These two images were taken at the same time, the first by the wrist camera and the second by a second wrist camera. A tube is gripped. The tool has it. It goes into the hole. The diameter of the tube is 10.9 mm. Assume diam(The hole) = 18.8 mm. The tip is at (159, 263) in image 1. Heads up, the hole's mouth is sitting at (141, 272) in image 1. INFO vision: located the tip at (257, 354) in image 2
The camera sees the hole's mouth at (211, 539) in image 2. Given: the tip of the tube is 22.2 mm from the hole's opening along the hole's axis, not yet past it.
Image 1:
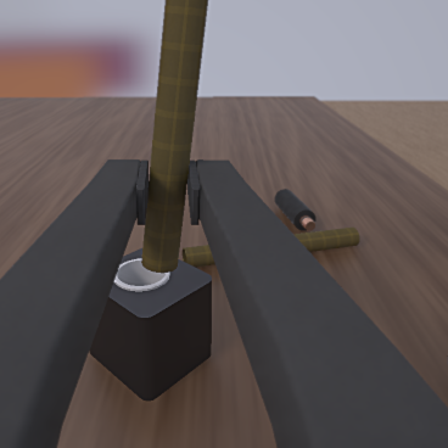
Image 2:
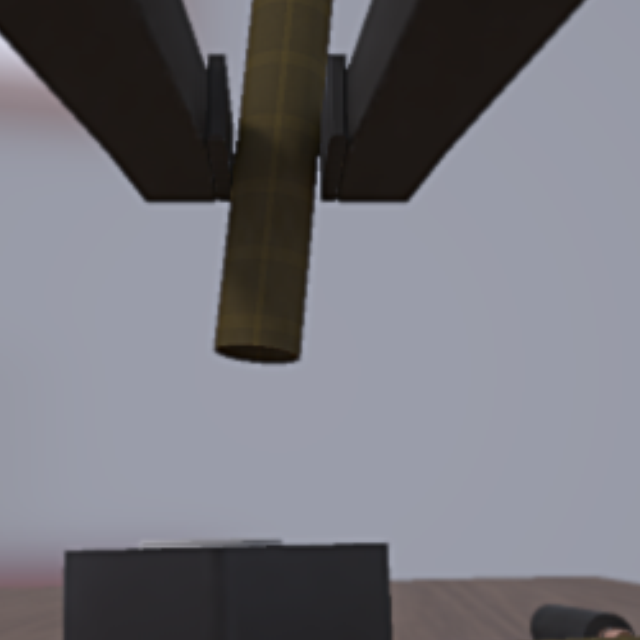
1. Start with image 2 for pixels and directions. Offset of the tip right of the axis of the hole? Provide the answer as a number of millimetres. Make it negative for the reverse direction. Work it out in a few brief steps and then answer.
Tip at (257, 354), hole at (211, 539)
Gap along the axis ≈ 22.2 mm
Pushed straight in, it lands at (260, 536)
Its miss has a component of 48.9 px right
Scale that way ≈ 7.33 px/mm
Offset = 48.9 / 7.33 = 6.7 mm
So: 6.7

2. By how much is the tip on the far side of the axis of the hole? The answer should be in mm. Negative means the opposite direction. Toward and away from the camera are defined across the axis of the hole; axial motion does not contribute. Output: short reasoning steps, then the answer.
Image 2: tip at (257, 354), hole at (211, 539)
Image 1: tip at (159, 263), hole at (141, 272)
Let g be the gap along the axis, d the offset away from image 2's camera, and s the offset to the right in image 2
s ≈ 6.7 mm
In image 2 it looks 22.3 mm out along the axis: 1.0 g = 22.3
In image 1 it looks 2.3 mm out along the axis: 0.86 g + 0.51 d - 0.02 s = 2.3
Solving: g = 22.3 mm, d = -32.8 mm
So: -32.8

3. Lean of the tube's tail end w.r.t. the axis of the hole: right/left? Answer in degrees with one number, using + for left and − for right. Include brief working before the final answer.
Tip at (257, 354)
30 mm back along its center line: (279, 130)
If it were straight, that would be at (252, 128)
The difference has a component of 27.4 px right
At about 7.69 px/mm, that's 27.4 / 7.69 = 3.6 mm
Its tail end leans asin(3.6 / 30) = 7° that way, so its tip points left
So: -7

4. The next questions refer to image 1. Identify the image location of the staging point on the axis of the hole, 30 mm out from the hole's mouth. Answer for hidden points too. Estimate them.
(138, 199)

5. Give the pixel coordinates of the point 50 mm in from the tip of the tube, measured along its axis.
(176, 97)

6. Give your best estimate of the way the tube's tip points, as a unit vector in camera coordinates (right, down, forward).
[-0.10, 0.96, 0.27]

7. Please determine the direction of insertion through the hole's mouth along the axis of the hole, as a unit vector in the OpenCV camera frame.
[0.02, 0.96, 0.29]

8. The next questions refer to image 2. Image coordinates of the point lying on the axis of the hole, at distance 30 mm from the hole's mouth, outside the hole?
(209, 347)

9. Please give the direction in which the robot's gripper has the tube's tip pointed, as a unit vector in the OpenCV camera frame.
[-0.09, 0.98, -0.20]

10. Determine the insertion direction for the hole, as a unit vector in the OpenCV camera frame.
[0.02, 0.98, -0.18]

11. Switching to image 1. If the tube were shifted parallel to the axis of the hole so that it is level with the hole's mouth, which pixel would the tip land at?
(161, 326)
